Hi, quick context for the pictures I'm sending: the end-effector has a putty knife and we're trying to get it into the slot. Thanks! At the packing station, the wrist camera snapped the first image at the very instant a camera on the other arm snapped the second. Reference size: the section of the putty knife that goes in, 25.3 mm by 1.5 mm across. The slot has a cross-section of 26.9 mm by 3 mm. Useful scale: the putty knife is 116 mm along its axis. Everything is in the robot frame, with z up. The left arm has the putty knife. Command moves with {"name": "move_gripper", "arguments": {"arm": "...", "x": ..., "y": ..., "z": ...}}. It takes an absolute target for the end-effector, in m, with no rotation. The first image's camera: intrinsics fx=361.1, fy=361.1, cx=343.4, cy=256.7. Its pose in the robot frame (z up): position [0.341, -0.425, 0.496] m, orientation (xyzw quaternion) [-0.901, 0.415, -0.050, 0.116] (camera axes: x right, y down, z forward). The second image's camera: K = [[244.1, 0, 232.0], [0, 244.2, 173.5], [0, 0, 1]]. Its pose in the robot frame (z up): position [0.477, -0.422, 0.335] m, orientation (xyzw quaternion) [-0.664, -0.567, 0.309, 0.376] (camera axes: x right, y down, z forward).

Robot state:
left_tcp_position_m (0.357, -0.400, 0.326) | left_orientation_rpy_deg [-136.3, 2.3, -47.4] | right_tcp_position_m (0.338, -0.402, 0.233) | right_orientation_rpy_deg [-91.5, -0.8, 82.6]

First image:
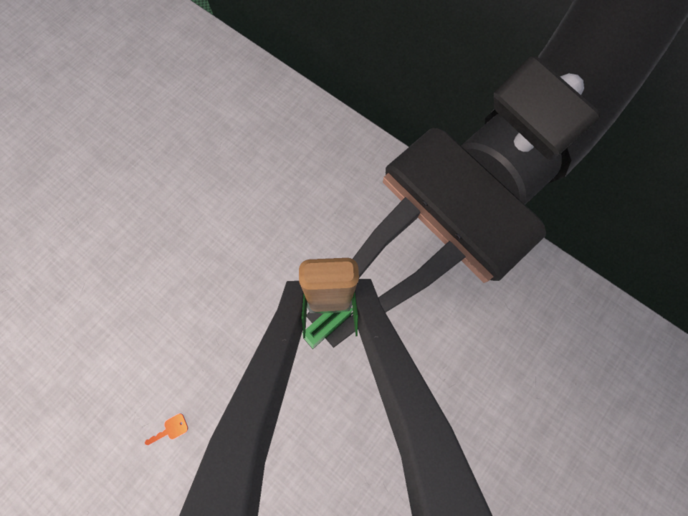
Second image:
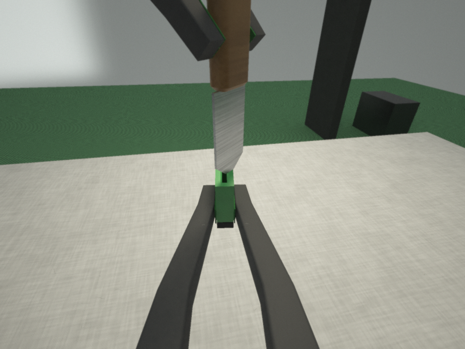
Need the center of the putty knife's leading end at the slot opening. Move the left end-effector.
{"name": "move_gripper", "arguments": {"arm": "left", "x": 0.352, "y": -0.403, "z": 0.326}}
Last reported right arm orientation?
[-91.5, -0.8, 82.6]
